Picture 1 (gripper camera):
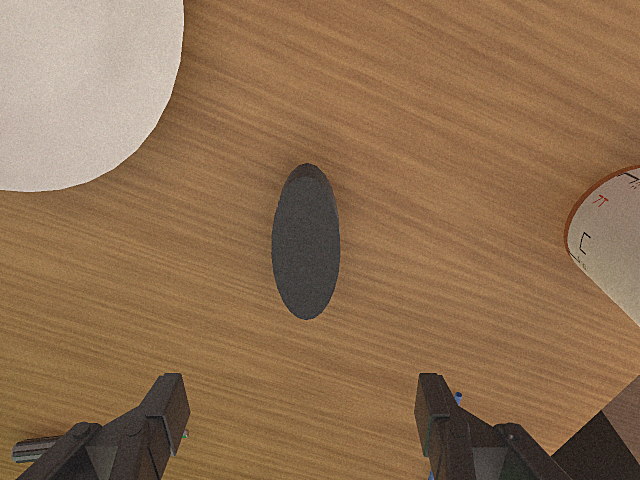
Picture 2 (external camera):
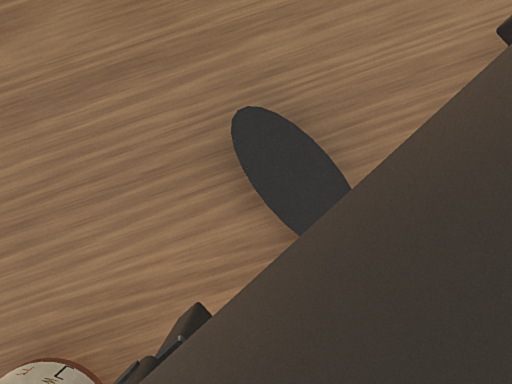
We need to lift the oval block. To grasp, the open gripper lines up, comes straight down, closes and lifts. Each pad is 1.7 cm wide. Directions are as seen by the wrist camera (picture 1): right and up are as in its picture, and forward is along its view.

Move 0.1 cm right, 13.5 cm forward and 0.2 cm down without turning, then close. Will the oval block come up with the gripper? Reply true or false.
false

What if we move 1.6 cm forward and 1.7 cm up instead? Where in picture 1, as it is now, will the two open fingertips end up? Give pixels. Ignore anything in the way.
[200, 334] and [406, 333]

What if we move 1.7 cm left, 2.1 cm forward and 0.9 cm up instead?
[160, 349] and [358, 349]
